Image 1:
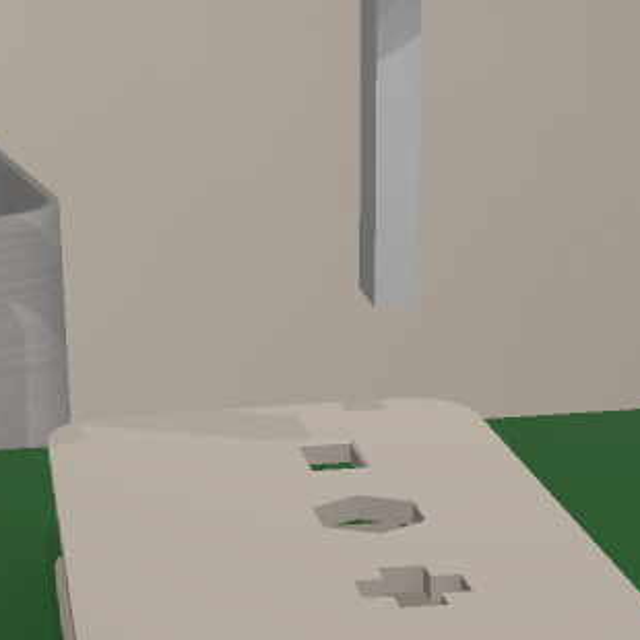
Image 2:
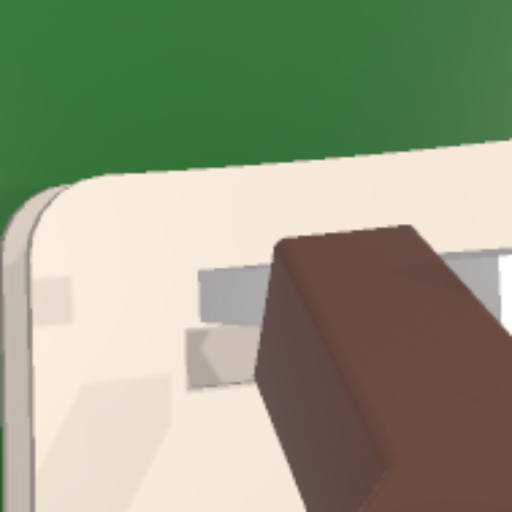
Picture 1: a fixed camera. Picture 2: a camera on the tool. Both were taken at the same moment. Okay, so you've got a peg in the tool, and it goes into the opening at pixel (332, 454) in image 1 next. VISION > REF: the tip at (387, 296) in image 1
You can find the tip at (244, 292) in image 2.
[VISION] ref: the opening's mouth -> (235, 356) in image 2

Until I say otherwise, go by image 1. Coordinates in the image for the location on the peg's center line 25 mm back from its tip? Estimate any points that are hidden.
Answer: (390, 49)
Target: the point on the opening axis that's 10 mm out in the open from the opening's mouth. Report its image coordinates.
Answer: (331, 359)
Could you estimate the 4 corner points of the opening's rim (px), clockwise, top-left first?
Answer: (298, 443), (350, 440), (367, 466), (313, 469)
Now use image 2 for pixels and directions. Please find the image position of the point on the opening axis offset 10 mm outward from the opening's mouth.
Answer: (273, 362)
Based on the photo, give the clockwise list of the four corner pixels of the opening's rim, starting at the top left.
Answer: (187, 332), (279, 322), (281, 379), (189, 389)
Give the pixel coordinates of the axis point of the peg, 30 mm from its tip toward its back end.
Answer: (423, 291)
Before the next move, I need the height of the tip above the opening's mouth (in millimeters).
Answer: 15.1 mm
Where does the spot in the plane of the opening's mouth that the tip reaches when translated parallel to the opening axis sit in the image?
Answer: (189, 289)
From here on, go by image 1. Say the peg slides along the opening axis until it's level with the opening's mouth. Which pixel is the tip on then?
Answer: (388, 438)
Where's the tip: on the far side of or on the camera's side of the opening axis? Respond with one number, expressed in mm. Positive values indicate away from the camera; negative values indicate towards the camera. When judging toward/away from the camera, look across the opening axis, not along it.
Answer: 5.3
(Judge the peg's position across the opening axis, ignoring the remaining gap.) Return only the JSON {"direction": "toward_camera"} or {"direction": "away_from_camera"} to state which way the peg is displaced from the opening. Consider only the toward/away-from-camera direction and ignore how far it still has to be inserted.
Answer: {"direction": "away_from_camera"}
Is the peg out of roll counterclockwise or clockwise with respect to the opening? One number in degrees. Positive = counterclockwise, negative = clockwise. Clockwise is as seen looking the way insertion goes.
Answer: 0
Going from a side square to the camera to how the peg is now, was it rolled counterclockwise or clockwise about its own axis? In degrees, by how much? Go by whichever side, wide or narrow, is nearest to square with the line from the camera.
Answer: Counterclockwise, 12°
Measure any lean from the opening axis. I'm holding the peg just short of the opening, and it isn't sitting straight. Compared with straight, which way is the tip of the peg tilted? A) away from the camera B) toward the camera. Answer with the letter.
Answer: A
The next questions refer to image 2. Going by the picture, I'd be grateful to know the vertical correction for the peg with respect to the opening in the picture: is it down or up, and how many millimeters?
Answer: Down, 5.6 mm
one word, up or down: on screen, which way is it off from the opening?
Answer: up
